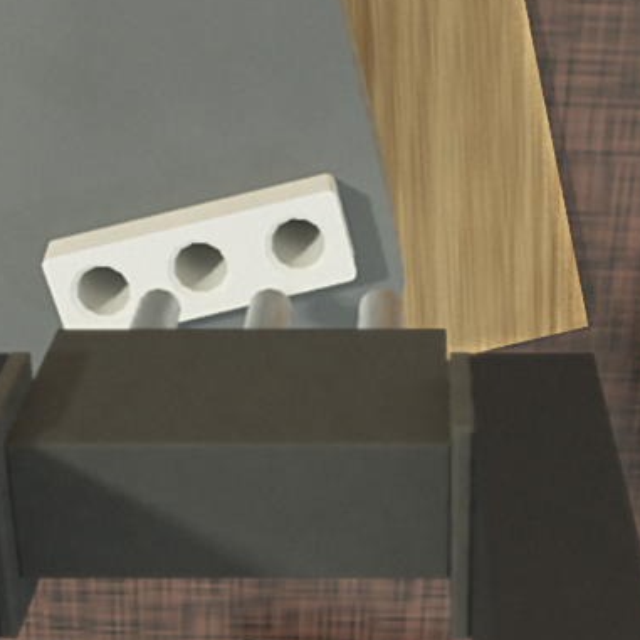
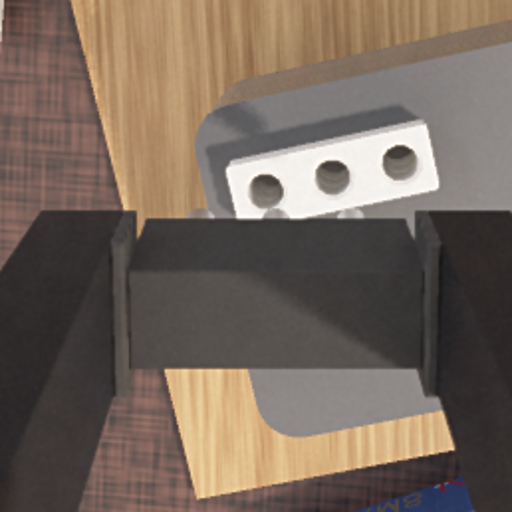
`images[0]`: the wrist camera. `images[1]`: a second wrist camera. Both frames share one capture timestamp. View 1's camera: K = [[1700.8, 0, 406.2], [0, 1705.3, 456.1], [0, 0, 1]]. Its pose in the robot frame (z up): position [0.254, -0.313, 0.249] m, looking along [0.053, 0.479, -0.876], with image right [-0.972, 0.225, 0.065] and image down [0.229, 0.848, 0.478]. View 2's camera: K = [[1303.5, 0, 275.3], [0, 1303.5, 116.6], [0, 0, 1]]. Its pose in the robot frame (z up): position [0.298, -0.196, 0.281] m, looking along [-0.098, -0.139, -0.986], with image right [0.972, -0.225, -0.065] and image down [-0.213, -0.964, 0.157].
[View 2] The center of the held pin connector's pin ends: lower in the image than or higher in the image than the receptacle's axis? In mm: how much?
3.3 mm lower
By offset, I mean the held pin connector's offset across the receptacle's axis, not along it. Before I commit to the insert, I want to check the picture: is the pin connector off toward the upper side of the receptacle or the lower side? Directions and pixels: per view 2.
It's off toward the lower side in the picture.
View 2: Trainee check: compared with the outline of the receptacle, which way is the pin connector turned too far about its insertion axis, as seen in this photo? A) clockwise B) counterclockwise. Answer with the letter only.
A
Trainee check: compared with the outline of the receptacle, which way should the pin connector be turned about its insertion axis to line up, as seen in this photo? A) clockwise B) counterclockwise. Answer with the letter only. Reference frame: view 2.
B
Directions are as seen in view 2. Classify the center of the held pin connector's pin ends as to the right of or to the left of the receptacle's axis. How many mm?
8.6 mm left
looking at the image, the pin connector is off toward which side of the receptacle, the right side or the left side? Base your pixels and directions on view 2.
the left side
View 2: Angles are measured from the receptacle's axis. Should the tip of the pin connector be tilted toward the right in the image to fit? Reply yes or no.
yes
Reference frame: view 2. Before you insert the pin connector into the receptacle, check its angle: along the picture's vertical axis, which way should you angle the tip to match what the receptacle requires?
Down
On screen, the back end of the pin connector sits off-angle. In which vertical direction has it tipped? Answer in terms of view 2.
Down
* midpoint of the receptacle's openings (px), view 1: (200, 269)
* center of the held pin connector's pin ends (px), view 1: (270, 308)
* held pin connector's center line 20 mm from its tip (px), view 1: (255, 385)
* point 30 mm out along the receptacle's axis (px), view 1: (188, 380)
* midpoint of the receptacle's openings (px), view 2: (332, 178)
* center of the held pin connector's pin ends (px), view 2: (275, 222)
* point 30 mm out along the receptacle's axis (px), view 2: (327, 218)
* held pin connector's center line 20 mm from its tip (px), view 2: (275, 259)
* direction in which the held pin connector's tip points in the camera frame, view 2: [0.00, -0.19, 0.98]
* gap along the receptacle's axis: 19.5 mm
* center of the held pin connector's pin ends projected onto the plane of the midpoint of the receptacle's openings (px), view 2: (283, 195)
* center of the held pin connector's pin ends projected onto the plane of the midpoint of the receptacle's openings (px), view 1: (271, 242)
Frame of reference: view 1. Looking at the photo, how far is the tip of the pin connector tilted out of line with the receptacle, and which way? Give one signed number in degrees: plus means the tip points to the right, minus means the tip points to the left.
4°
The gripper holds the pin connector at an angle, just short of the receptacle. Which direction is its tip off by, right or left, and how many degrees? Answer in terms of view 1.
Right, 4 degrees
